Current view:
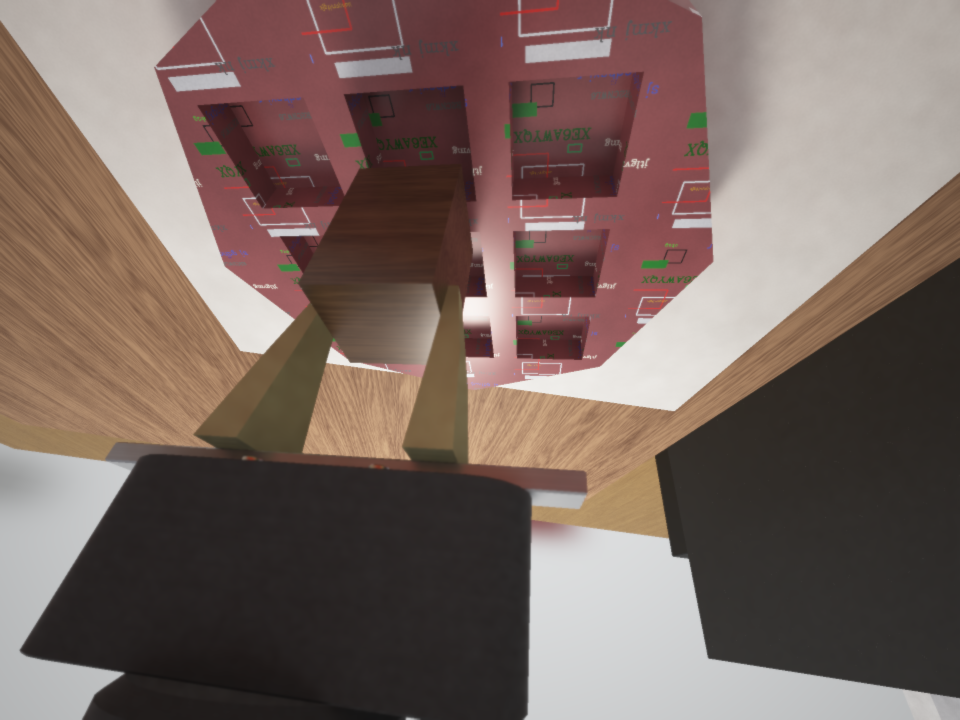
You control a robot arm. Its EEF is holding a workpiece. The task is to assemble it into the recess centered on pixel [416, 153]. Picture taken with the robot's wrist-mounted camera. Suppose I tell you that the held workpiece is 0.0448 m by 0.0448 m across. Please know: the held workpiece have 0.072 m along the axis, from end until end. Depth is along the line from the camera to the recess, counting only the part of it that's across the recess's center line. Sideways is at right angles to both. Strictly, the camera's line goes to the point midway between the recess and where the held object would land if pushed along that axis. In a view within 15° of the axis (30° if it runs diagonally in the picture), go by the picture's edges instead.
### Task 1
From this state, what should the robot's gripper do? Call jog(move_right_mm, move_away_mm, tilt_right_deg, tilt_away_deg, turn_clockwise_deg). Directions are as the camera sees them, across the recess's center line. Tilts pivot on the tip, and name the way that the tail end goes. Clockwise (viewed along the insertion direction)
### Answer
jog(-10.1, -23.1, 0, 0, 0)
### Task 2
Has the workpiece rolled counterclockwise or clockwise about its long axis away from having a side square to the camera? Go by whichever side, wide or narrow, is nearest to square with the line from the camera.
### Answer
Counterclockwise
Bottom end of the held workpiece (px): (421, 213)
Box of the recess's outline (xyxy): [343, 85, 476, 204]
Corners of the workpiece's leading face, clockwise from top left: (359, 168), (461, 163), (473, 250), (389, 252)
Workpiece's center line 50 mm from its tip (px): (397, 287)
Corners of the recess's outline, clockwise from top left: (343, 94), (463, 85), (476, 201), (381, 204)
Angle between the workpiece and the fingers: 1°
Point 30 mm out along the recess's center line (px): (401, 193)
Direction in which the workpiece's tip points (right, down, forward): [0.10, -0.81, 0.57]
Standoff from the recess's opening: 5.3 mm
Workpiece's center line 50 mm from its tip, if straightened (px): (397, 288)
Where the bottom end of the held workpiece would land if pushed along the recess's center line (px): (423, 206)
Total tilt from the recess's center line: 0°
